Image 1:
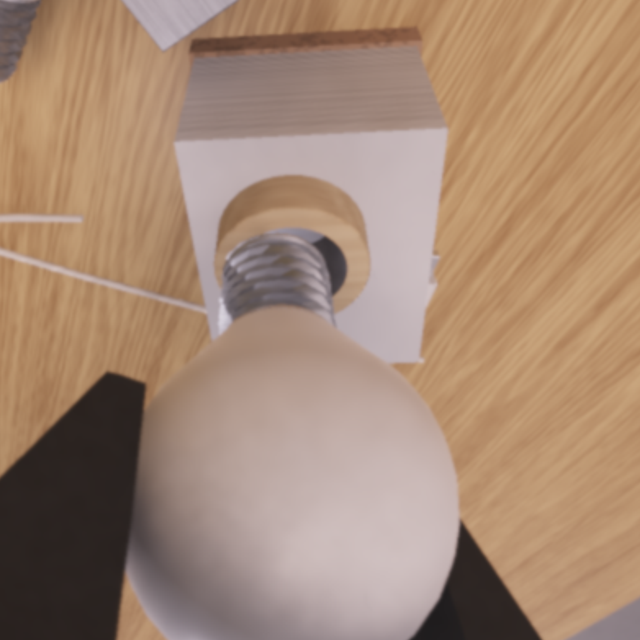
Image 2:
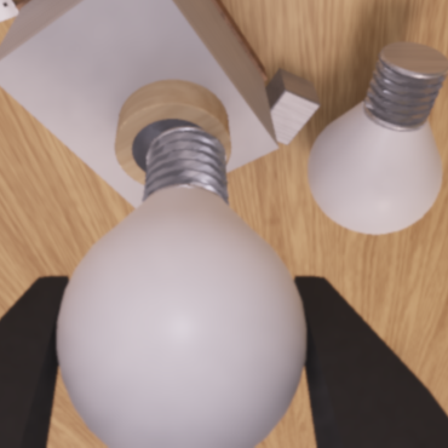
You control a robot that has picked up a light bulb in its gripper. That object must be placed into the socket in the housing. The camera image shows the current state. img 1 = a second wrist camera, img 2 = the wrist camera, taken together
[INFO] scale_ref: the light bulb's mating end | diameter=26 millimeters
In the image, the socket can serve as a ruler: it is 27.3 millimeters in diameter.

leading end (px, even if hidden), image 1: (274, 272)
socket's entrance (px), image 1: (292, 271)
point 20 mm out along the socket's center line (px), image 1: (293, 330)
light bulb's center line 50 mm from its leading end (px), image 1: (284, 448)
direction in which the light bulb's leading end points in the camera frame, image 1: [-0.05, -0.65, 0.76]
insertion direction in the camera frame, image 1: [0.00, -0.67, 0.75]
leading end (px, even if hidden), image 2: (186, 154)
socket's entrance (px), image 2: (172, 151)
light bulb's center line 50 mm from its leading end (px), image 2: (182, 292)
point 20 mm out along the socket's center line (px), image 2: (172, 195)
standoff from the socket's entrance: 2 mm
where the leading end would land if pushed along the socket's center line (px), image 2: (186, 149)
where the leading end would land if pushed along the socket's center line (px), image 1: (274, 266)
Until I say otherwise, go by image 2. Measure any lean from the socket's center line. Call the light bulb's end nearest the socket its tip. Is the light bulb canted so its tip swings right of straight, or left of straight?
Right
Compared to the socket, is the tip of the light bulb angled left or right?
Right.
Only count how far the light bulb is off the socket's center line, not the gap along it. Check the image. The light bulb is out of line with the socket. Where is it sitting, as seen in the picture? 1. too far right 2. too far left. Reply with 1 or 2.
1
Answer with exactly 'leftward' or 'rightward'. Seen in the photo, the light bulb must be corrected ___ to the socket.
leftward
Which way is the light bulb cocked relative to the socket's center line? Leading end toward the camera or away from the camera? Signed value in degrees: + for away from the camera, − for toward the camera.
-2
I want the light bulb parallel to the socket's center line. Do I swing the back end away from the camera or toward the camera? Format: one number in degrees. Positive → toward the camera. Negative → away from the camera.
2
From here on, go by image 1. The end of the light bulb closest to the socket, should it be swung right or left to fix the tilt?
It should be swung right.
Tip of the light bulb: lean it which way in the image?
Right
